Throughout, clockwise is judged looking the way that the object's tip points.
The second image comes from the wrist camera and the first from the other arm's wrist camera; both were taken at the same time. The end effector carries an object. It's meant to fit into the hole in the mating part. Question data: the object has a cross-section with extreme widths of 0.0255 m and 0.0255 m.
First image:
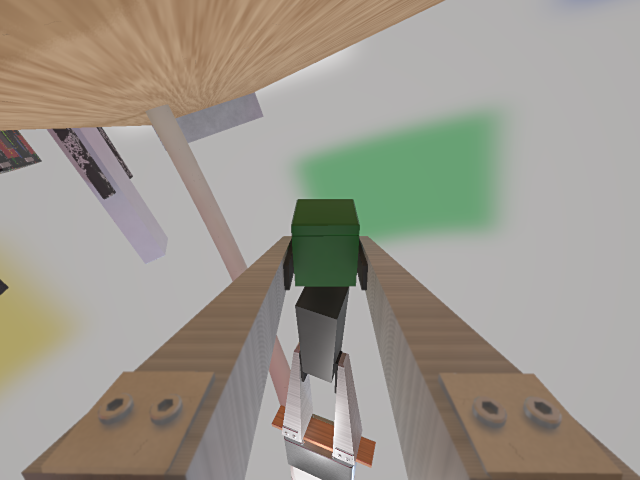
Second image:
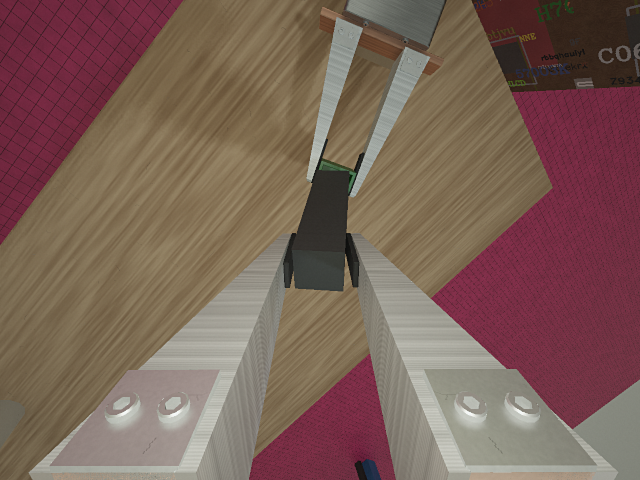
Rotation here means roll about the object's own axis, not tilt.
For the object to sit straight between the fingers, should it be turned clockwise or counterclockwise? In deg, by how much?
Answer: Clockwise, 1°
